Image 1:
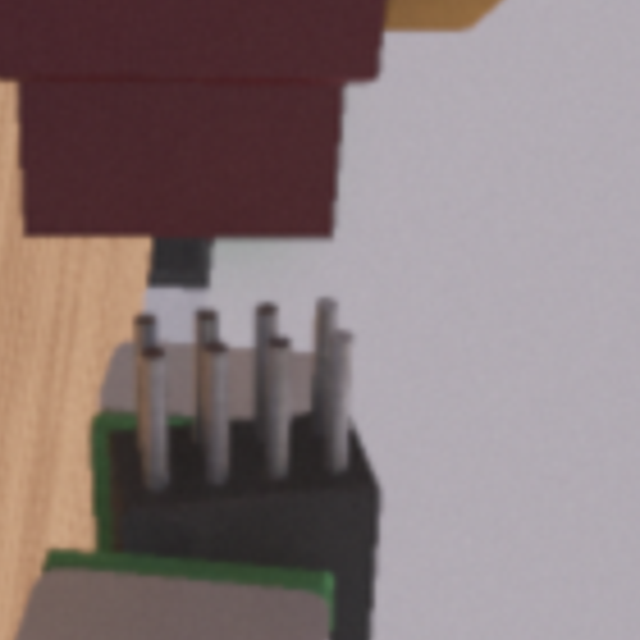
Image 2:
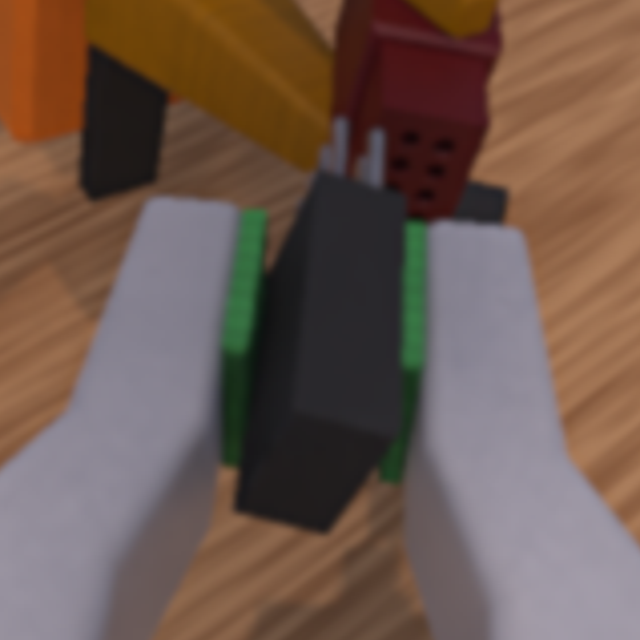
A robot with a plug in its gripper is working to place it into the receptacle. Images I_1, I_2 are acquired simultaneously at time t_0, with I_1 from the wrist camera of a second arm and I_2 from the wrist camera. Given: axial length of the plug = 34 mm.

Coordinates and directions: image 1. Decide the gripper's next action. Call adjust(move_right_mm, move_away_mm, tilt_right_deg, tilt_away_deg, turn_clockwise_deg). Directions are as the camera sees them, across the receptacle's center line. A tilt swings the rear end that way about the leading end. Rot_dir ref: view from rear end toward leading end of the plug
adjust(-3.9, 8.0, -2, 2, -8)

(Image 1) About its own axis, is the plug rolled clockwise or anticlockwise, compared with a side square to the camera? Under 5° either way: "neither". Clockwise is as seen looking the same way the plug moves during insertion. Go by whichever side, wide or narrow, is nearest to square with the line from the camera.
clockwise

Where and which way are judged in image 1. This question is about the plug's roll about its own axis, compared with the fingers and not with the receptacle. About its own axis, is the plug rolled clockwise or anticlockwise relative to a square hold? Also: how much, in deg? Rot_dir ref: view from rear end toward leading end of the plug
clockwise, 17°

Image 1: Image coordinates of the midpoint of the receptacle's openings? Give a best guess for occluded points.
(177, 193)

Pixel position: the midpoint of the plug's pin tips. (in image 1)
(242, 327)

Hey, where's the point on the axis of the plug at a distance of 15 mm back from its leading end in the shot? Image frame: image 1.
(239, 535)

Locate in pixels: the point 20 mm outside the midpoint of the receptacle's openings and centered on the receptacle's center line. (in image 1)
(173, 456)

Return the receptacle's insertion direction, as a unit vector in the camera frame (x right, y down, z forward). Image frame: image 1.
[0.02, -0.86, -0.51]

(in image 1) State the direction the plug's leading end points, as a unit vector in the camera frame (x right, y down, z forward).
[-0.01, -0.88, -0.48]

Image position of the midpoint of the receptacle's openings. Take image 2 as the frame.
(412, 182)

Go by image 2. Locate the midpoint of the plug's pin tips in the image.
(338, 169)

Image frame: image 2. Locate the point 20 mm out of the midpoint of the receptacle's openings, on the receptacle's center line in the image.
(415, 341)

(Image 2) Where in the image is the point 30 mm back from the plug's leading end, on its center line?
(315, 432)

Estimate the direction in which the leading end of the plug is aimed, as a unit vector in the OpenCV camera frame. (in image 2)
[0.07, -0.70, 0.71]

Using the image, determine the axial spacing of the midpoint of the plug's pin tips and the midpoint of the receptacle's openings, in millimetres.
4.0 mm

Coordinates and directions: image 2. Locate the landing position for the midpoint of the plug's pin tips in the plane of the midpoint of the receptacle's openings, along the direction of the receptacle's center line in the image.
(339, 141)

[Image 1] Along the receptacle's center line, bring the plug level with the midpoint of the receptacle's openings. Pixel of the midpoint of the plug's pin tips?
(244, 266)

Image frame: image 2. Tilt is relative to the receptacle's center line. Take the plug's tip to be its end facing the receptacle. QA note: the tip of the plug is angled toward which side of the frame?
Right

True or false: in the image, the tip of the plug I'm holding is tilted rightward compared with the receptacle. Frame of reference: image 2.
True
